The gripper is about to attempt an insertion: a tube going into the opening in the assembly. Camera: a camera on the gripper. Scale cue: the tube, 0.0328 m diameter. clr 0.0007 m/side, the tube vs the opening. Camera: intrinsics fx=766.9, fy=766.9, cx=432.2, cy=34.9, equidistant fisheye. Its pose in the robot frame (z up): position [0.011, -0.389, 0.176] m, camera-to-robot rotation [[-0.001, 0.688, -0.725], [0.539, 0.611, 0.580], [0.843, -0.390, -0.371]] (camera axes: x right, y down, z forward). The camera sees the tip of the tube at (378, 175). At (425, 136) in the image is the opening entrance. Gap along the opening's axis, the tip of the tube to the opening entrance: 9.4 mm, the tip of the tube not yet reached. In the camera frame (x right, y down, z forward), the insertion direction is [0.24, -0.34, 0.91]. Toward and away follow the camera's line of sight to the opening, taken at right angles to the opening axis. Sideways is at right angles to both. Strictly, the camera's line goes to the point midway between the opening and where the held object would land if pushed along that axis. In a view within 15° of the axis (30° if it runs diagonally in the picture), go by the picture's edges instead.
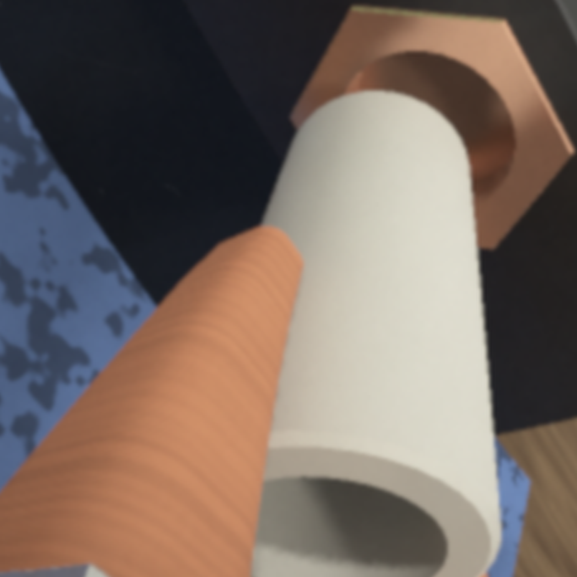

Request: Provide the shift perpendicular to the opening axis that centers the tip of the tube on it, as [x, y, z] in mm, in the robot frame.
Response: [-0.2, -0.3, 7.4]

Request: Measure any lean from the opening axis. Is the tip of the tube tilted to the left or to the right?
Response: The tip is tilted to the left.

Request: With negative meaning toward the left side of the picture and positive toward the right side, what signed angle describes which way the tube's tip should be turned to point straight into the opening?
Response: +11°

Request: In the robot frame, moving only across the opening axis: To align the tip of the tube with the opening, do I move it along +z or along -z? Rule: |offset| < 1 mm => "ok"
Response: +z

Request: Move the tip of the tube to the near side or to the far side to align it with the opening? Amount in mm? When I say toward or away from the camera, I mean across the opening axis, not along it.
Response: Near side, 6.4 mm

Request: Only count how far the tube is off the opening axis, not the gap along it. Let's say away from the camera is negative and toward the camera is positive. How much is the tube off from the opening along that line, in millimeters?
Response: -6.4 mm

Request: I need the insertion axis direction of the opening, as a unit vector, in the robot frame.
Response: [-0.89, 0.45, 0.00]

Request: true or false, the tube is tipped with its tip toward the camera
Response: false
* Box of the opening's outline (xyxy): [339, 50, 515, 213]
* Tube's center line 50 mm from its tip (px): (353, 362)
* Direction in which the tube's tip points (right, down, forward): [0.00, -0.30, 0.95]
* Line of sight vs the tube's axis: 28°
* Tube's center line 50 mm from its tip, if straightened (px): (261, 363)
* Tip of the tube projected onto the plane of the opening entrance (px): (393, 150)
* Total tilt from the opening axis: 14°
